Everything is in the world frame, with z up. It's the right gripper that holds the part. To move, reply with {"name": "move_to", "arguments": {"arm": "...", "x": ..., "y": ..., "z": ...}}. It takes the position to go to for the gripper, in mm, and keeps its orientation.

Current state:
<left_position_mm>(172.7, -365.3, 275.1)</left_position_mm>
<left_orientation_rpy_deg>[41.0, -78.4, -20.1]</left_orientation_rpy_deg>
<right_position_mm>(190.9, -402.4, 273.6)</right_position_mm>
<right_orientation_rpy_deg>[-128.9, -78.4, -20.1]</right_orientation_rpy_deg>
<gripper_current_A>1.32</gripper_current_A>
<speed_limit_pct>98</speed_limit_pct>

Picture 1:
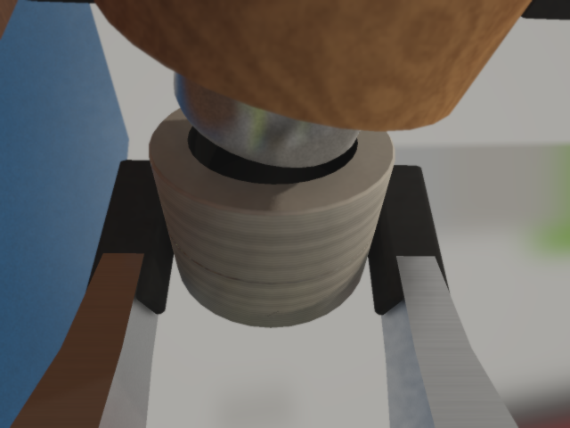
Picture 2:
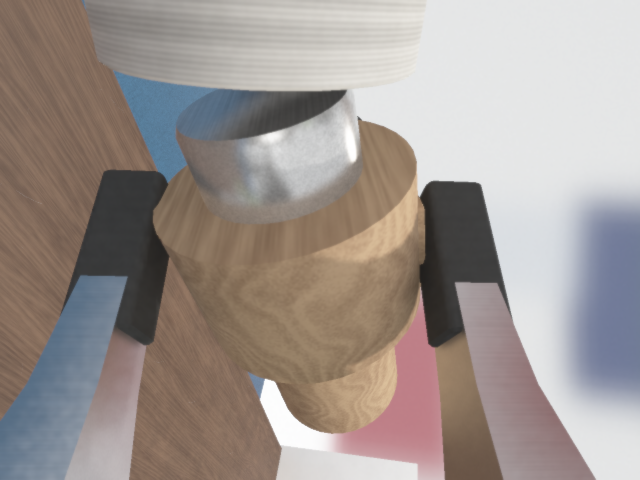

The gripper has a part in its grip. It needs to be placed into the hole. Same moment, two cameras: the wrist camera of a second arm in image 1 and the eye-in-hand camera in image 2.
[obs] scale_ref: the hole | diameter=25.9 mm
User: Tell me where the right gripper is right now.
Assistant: (190.9, -402.4, 273.6)
